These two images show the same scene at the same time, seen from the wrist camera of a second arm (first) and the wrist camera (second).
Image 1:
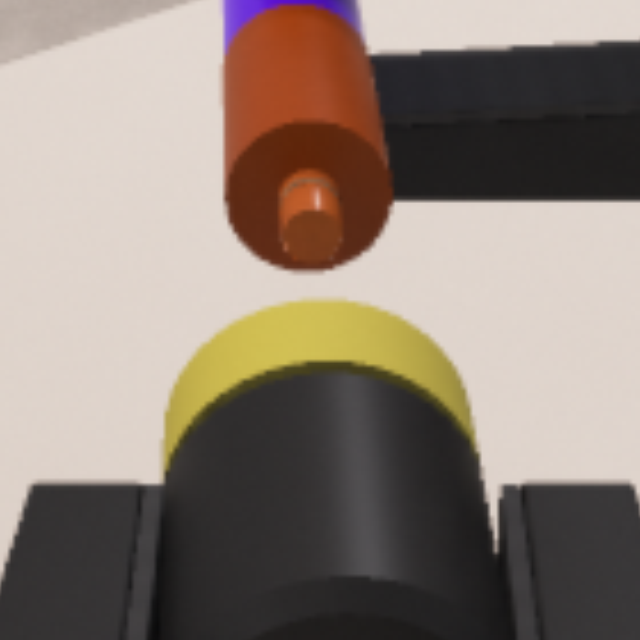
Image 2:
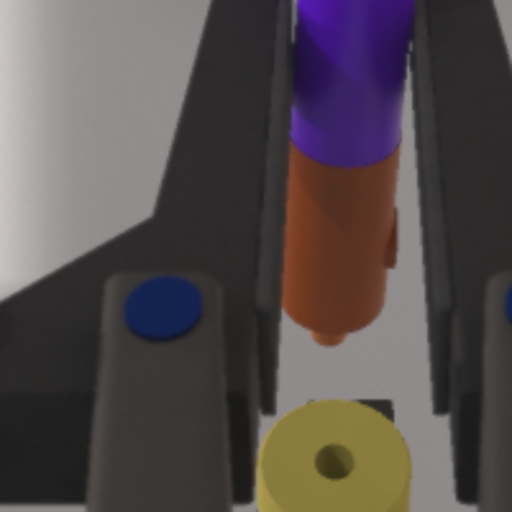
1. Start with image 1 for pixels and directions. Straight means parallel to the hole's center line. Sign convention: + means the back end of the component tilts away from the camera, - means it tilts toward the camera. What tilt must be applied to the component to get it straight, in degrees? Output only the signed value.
-2

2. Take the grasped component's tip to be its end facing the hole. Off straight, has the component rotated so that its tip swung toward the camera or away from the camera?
Toward the camera

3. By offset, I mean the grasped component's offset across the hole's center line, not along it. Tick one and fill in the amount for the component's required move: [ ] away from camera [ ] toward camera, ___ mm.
Away from camera, 0.9 mm

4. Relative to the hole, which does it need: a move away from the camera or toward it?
away
